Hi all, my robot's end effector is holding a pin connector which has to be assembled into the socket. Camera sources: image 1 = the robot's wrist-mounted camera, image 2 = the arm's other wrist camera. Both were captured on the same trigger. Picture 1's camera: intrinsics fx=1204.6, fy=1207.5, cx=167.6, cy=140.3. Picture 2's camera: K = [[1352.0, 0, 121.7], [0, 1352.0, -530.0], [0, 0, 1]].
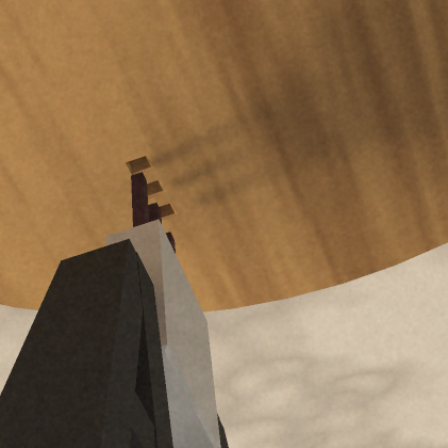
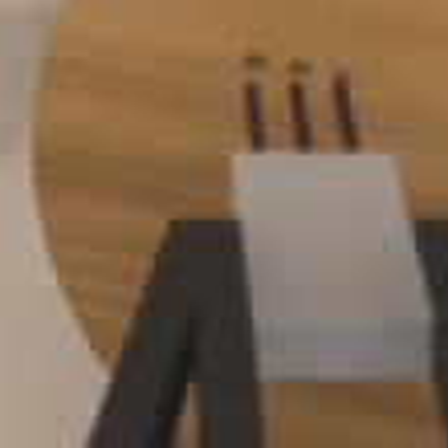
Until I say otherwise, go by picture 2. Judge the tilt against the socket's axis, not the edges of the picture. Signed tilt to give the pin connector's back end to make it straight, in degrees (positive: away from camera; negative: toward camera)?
+3°

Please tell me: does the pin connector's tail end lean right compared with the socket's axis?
yes

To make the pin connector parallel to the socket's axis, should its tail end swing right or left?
left
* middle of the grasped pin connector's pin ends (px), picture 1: (153, 208)
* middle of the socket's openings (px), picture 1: (152, 189)
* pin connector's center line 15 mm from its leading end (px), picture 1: (160, 326)
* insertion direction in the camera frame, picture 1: [-0.15, -0.72, 0.67]
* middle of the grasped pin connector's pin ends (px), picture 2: (294, 86)
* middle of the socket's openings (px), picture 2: (298, 71)
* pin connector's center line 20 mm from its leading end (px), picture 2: (332, 301)
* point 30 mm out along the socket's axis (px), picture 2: (236, 412)
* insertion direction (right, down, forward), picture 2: [0.25, -0.27, 0.93]
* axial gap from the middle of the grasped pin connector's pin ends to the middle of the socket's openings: 0.0021 m
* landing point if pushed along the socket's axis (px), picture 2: (298, 69)
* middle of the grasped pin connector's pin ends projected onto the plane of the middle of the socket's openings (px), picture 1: (150, 190)

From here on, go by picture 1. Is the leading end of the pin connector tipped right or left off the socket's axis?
right

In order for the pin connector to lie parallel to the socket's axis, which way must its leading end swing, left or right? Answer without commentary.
left
